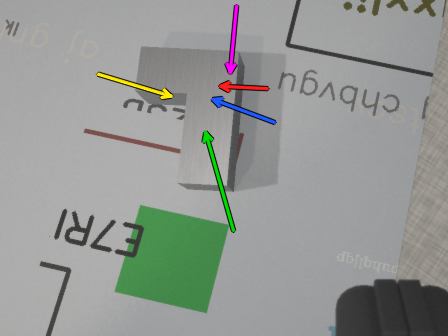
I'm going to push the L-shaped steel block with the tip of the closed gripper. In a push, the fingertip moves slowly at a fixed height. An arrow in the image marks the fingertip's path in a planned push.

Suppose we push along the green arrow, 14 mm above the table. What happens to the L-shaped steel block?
It slides along with almost no turn.
